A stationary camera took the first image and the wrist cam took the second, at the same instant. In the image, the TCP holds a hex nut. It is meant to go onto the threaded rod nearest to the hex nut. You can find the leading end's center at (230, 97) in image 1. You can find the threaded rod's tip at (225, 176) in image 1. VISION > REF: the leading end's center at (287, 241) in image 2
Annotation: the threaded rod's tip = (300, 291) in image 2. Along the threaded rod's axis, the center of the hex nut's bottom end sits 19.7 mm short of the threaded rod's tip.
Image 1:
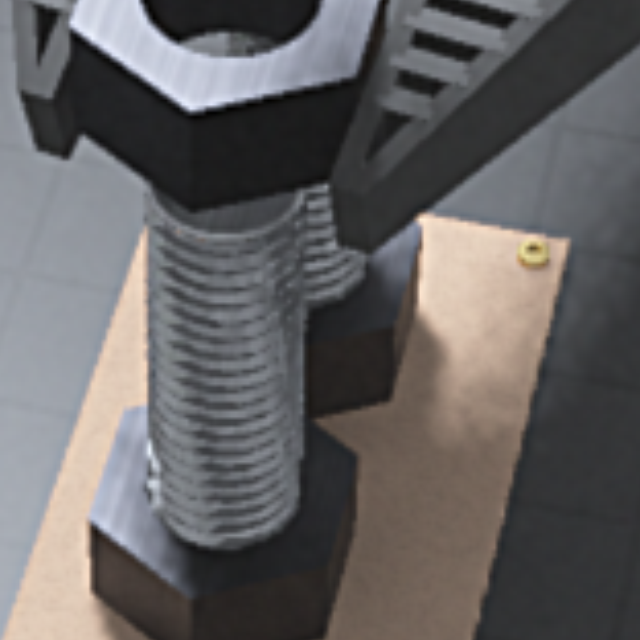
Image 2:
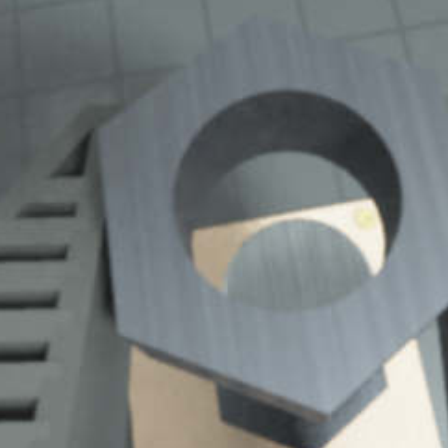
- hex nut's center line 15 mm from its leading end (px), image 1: (231, 20)
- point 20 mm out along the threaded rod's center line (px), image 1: (226, 78)
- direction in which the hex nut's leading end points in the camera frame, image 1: [0.01, 0.64, 0.76]
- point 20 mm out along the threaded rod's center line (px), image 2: (302, 261)
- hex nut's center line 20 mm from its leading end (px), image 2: (287, 196)
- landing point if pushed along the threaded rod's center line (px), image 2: (287, 274)
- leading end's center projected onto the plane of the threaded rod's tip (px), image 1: (230, 193)

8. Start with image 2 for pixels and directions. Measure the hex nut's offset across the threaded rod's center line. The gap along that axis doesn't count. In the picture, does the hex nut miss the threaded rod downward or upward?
It misses upward in the picture.
